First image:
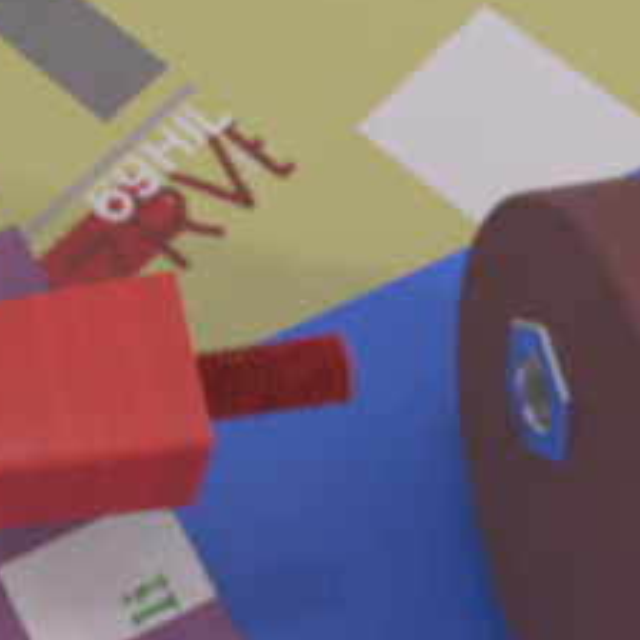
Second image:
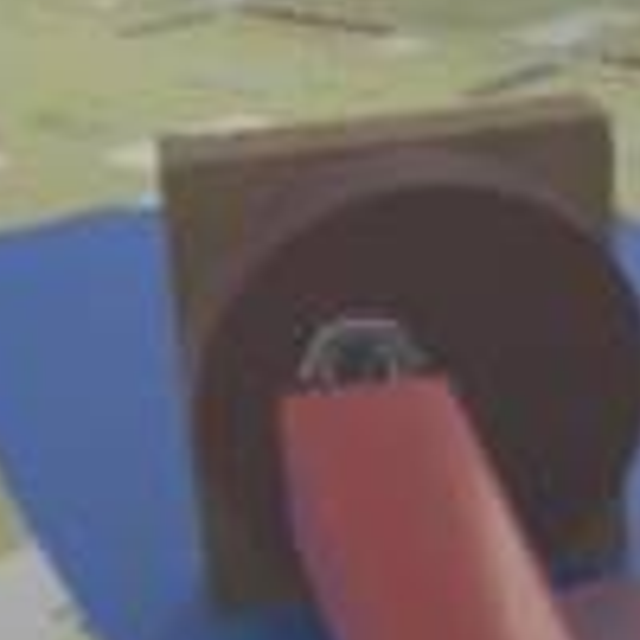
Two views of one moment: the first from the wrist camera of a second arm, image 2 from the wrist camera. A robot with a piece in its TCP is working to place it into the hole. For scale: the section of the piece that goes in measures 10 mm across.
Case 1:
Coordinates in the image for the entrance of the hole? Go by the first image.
(534, 390)
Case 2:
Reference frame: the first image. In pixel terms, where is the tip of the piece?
(342, 367)
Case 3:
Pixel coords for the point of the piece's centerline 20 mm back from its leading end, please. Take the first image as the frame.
(194, 389)
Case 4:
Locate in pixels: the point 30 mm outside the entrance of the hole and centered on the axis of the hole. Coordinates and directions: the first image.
(317, 427)
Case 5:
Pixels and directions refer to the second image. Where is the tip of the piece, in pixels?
(349, 410)
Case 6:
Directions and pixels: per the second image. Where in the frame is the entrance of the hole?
(362, 371)
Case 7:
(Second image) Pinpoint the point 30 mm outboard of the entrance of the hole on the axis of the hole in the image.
(393, 444)
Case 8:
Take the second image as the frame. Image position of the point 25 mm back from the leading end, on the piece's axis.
(376, 471)
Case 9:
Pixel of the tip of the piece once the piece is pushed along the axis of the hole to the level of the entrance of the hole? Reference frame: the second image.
(326, 349)
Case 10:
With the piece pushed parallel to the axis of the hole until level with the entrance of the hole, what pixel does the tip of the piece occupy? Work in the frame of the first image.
(531, 336)
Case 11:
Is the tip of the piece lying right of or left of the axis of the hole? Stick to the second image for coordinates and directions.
left
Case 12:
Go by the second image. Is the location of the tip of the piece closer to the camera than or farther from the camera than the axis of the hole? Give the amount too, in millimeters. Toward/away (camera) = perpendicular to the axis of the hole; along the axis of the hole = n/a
6 mm closer
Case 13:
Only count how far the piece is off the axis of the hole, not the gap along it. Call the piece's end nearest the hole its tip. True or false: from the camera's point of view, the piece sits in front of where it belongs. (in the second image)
True
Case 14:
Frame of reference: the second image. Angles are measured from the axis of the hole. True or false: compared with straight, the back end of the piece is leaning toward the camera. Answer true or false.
true
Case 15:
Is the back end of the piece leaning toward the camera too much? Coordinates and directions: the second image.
Yes
